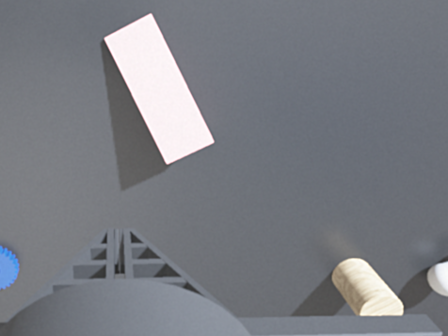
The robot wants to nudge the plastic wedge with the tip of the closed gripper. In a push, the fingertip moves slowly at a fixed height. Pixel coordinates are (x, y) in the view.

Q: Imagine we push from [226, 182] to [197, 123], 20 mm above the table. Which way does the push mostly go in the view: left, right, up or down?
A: up

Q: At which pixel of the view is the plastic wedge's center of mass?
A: [166, 103]

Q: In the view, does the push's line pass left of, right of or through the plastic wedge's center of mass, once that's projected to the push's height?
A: Right of it

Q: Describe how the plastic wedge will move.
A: It slides, and turns counterclockwise by about 5° (seen from above).
